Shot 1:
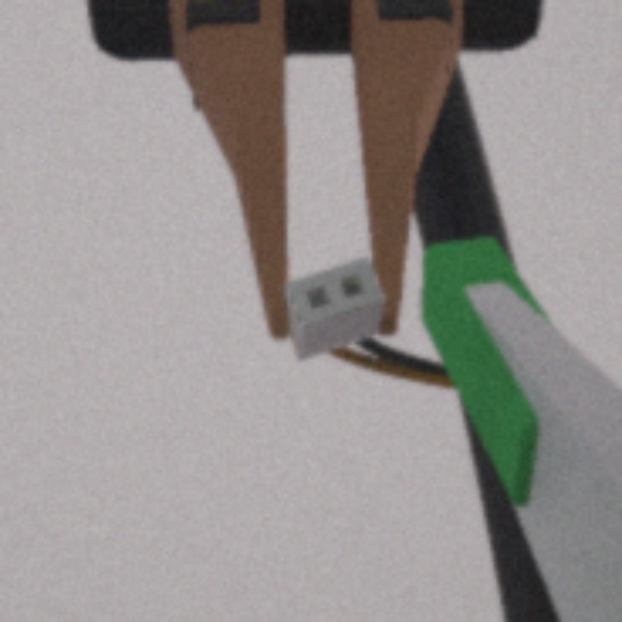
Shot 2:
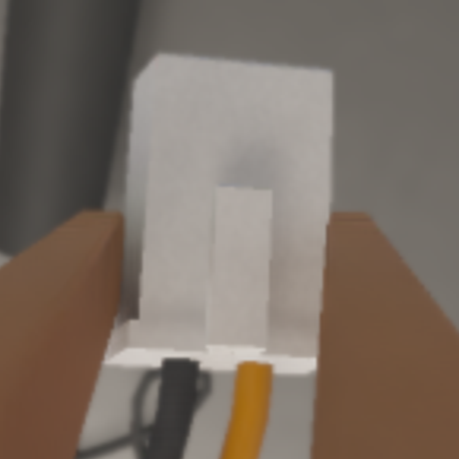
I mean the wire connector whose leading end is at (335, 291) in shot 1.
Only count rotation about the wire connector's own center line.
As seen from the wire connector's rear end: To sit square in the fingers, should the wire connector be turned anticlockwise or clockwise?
anticlockwise

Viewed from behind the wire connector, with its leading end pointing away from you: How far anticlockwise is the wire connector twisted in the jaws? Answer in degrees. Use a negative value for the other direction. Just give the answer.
-17.7
